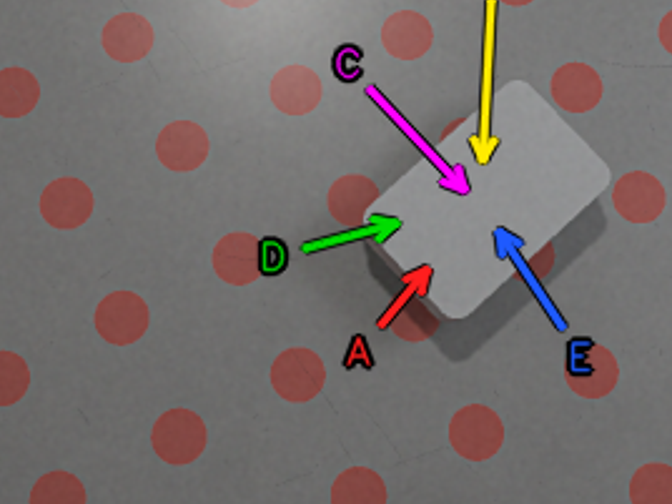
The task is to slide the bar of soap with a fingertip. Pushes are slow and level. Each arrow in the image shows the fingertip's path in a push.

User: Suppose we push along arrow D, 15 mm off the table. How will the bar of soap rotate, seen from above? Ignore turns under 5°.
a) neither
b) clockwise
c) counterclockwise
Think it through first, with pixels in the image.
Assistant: The push goes from (305, 248) to (395, 223).
In the image, it goes mostly right.
The center of mass is at (482, 203).
The push's line passes through the center of mass.
Pushing right, through the center of mass, slides it with almost no turn.
Answer: a
